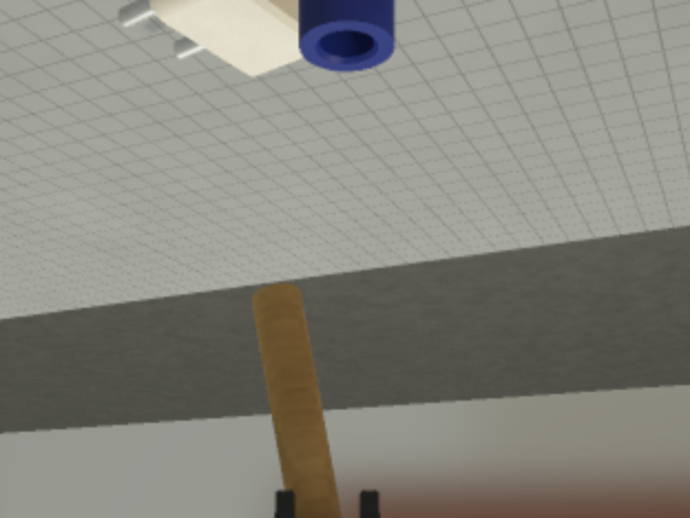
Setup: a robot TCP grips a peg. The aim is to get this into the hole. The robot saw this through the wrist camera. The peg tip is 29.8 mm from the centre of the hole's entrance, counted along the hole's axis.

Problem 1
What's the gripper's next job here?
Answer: Swing the peg's tail end 10° left and 13° to the far side, pivoting on its leading end. Move the peg 8.6 mm right. Then guide it straight in.
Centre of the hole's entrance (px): (346, 47)
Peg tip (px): (276, 296)
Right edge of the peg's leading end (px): (300, 292)
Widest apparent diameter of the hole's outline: 55 px
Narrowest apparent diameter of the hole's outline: 29 px
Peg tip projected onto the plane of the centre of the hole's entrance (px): (275, 47)
